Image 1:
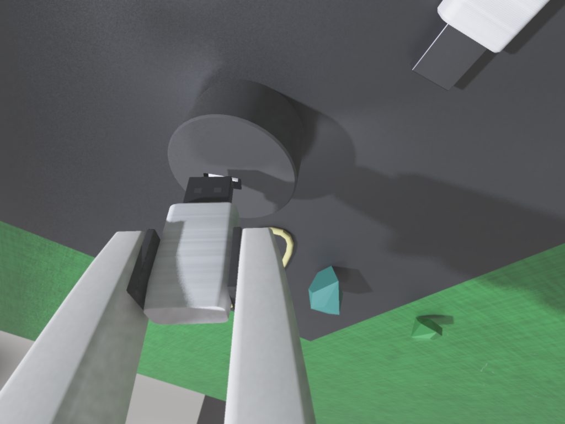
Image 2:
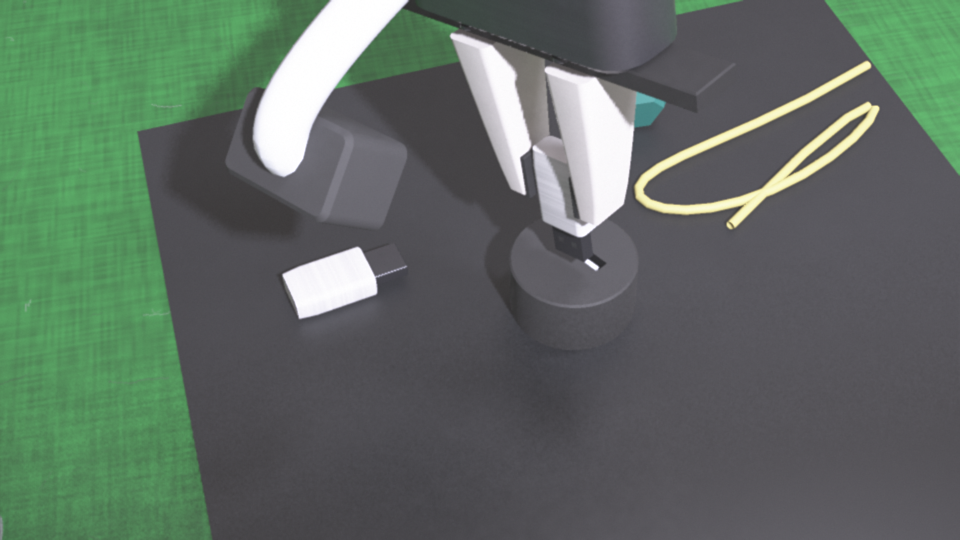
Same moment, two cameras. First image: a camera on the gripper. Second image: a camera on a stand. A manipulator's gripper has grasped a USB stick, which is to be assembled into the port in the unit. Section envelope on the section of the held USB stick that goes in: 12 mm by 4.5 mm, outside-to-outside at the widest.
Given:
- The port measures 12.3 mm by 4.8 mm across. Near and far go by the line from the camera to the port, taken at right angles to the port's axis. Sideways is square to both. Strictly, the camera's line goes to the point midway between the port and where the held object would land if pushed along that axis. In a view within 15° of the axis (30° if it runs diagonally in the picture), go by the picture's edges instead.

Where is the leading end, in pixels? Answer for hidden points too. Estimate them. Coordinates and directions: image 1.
[211, 181]
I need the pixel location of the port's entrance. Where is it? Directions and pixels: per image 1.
[222, 181]
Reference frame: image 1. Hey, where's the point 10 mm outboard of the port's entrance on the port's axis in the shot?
[212, 203]
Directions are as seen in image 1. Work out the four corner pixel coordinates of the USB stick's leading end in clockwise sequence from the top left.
[189, 176], [231, 175], [233, 187], [192, 187]
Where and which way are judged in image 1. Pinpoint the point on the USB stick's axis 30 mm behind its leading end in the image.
[194, 275]
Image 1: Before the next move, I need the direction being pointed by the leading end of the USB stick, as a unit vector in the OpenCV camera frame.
[-0.03, -0.75, 0.66]
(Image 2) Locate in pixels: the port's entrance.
[587, 257]
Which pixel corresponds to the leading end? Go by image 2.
[574, 252]
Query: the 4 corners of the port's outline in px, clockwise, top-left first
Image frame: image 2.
[568, 250], [579, 242], [607, 263], [596, 271]
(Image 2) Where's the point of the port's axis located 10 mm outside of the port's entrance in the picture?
[588, 235]
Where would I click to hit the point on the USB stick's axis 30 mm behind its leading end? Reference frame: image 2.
[563, 174]
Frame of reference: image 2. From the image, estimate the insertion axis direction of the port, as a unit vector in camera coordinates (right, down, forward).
[0.03, 0.66, 0.75]
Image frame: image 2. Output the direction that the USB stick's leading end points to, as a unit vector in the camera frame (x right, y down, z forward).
[0.16, 0.76, 0.64]
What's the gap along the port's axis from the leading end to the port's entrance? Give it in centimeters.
0.8 cm
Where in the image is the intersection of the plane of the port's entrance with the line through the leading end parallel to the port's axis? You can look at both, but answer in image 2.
[573, 268]
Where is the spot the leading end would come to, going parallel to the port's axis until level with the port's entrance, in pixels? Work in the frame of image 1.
[219, 165]
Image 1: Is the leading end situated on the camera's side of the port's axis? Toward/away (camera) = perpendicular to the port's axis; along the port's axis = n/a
yes
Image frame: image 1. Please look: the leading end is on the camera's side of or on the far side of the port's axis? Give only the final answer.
camera's side
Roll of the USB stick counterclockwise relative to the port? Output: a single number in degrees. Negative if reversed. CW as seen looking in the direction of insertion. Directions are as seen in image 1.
4
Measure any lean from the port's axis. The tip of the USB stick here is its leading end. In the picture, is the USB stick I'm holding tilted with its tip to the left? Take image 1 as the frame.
Yes
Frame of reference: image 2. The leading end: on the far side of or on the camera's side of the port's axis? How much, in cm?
camera's side, 0.5 cm
